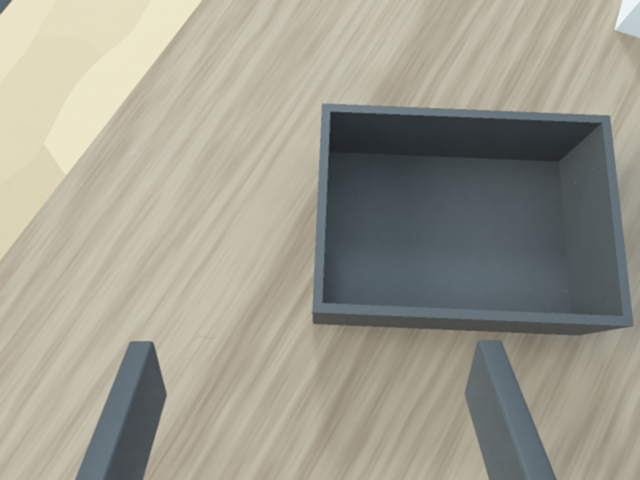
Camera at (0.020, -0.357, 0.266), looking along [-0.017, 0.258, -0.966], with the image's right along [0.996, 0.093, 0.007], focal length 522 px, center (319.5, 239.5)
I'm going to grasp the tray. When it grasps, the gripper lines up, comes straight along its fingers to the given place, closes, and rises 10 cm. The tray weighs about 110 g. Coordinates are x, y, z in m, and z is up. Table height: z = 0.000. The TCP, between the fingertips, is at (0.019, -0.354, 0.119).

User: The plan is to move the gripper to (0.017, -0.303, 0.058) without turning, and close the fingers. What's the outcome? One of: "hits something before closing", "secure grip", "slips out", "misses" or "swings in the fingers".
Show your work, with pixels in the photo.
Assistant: Open fingertips: (220, 241) and (425, 241)
Their height above the table: 0.058 m
Way in: clear.
Between the pads: nothing. They close 0.003 m to the side of it.
Answer: misses
